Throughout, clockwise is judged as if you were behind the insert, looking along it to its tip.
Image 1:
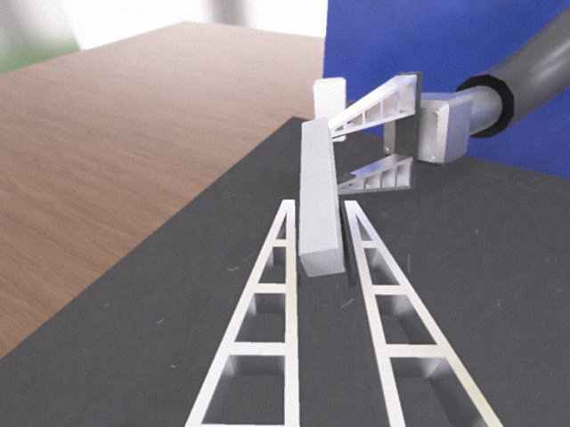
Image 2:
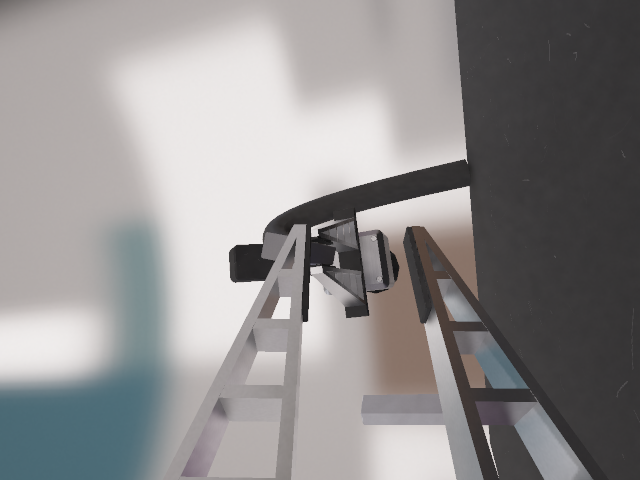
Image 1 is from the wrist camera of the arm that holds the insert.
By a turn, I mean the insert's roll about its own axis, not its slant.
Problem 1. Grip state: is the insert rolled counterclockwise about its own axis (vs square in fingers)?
Yes
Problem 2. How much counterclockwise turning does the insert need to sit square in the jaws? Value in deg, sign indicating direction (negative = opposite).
-19
